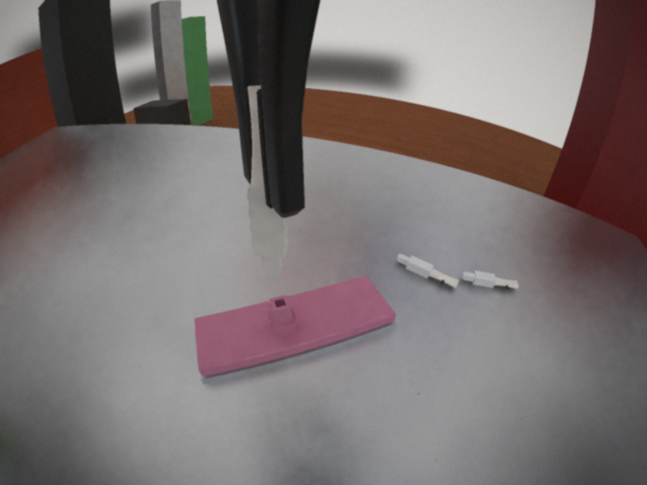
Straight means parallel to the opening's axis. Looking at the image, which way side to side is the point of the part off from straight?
Left

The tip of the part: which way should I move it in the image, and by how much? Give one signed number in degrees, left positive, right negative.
-3°

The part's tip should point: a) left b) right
b

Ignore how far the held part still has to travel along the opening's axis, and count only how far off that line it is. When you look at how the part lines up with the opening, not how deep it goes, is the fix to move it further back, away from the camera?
Yes

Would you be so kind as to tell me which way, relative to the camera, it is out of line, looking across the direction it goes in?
Toward the camera

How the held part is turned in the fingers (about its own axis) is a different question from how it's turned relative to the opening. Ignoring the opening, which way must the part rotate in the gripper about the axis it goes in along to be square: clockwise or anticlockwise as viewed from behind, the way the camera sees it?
anticlockwise

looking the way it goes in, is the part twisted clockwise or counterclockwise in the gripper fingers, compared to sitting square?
clockwise
